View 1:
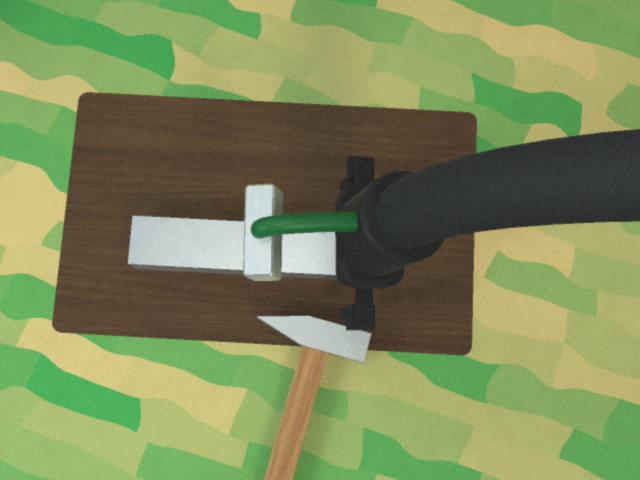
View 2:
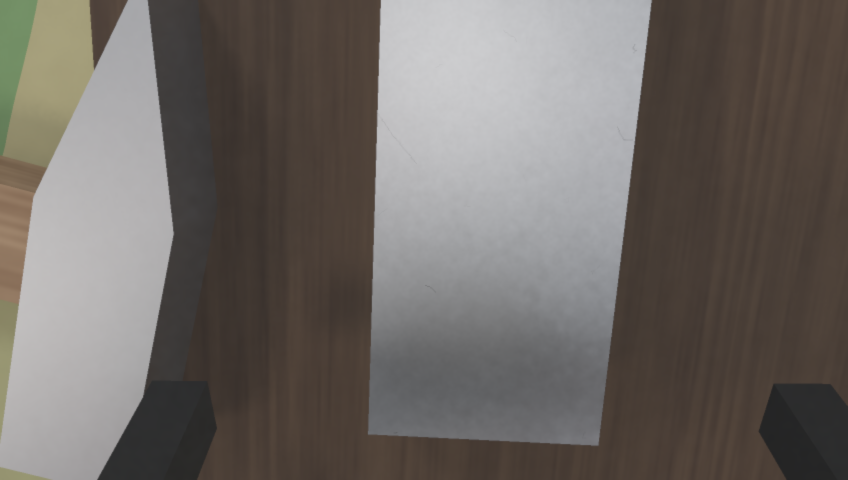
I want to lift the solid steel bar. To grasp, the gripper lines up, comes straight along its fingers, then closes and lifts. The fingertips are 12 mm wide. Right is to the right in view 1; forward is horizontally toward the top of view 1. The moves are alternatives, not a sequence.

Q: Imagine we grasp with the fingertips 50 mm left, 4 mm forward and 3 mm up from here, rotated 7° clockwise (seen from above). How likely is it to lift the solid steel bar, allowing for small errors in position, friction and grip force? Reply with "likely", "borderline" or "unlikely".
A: unlikely

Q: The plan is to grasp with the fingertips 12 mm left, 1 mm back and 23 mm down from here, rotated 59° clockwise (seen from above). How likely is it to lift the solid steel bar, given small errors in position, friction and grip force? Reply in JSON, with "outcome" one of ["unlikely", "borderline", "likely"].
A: {"outcome": "unlikely"}
